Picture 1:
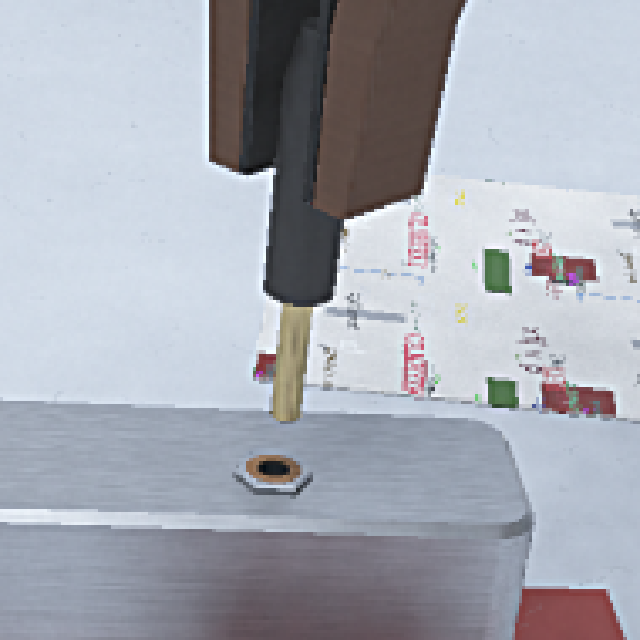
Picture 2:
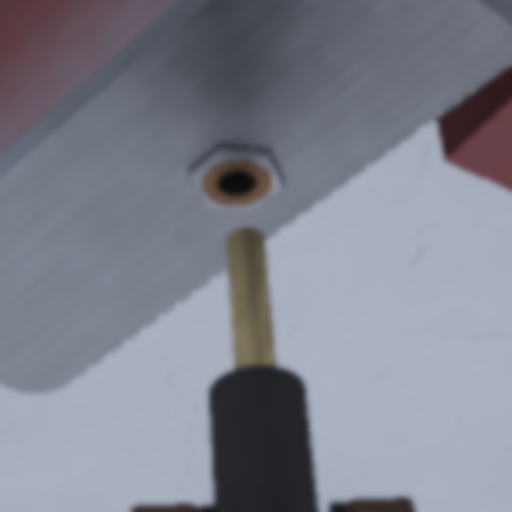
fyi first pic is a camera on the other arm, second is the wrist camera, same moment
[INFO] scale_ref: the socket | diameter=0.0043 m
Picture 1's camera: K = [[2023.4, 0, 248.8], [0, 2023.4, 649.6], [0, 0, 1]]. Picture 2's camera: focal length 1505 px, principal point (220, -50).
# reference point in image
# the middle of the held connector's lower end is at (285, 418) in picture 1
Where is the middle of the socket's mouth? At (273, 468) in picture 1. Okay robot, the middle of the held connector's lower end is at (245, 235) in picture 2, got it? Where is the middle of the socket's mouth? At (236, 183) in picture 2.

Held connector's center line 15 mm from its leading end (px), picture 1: (296, 312)
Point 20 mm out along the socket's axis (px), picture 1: (287, 330)
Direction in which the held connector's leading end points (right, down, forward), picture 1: [-0.09, 0.81, 0.57]
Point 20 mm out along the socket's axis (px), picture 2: (247, 346)
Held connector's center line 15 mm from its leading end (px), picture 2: (255, 364)
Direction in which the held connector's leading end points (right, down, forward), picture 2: [-0.05, -0.65, 0.76]
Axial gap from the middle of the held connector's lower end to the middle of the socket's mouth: 7.5 mm
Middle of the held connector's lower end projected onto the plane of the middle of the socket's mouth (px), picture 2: (241, 178)
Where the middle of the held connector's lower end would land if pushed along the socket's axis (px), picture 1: (280, 468)
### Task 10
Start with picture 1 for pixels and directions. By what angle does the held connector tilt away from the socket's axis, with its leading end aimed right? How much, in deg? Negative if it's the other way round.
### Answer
-0.4
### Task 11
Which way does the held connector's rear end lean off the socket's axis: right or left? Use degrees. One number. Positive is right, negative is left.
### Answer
0.4
